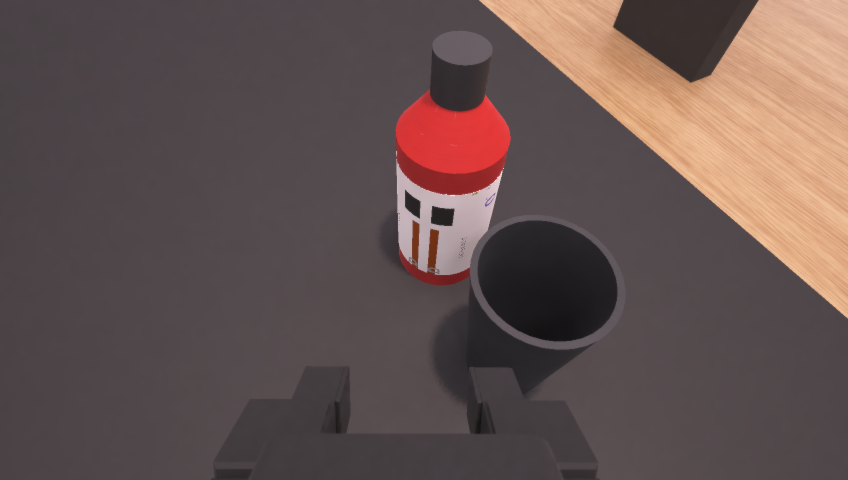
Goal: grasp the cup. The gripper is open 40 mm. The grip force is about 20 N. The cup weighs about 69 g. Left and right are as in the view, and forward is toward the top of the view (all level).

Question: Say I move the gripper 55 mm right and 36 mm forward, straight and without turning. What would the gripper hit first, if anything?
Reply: Nothing

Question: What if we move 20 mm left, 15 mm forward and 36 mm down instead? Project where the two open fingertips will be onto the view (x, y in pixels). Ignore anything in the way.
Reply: (314, 379) and (408, 380)

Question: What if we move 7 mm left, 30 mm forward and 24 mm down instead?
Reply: (345, 334) and (439, 335)

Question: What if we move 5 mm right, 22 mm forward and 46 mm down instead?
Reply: (377, 371) and (465, 371)

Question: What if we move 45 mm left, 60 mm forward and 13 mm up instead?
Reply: (246, 224) and (349, 226)

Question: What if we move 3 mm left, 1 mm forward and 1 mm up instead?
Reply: (341, 384) and (459, 385)

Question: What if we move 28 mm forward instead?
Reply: (357, 315) and (463, 316)

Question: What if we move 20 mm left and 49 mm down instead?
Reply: (315, 423) and (408, 423)

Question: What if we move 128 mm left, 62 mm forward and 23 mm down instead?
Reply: (85, 263) and (174, 265)
